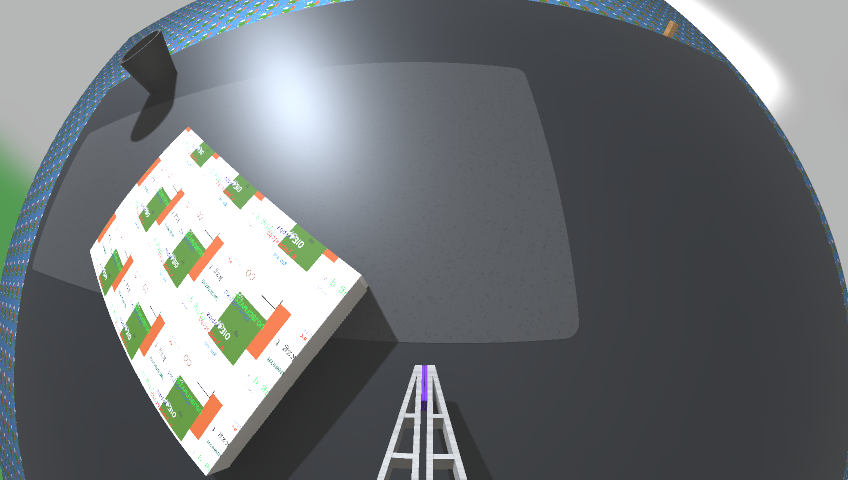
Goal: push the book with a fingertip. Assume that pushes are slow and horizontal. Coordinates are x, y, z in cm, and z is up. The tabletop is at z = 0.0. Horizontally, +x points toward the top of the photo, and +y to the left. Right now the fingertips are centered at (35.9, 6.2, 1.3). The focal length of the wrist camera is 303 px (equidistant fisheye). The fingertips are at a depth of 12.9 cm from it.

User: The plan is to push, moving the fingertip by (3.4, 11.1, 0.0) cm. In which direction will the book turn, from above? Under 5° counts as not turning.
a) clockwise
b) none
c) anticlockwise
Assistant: b
